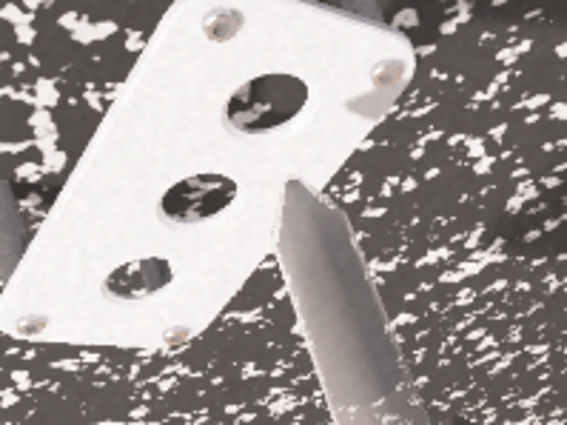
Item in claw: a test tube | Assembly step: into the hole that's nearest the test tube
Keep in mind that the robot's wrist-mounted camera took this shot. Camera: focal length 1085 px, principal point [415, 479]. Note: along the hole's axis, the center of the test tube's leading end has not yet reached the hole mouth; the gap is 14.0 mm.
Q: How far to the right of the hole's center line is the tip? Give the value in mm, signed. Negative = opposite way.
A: -0.6
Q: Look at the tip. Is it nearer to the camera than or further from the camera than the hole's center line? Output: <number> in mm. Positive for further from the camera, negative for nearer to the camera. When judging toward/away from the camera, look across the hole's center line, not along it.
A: -3.4
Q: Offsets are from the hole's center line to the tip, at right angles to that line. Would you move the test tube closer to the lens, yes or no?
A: No
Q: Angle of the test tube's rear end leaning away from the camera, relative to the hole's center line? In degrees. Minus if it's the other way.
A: -9
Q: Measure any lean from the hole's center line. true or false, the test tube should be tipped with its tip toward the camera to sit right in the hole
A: true
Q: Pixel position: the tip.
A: [291, 180]
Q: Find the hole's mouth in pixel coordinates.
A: [270, 109]
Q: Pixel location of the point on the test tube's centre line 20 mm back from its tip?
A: [336, 300]
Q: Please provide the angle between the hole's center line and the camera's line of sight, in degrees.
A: 51
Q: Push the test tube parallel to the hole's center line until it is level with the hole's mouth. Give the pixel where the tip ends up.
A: [260, 93]
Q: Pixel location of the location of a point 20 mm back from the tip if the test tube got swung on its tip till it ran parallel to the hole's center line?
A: [339, 316]
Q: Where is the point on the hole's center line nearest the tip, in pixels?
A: [301, 194]
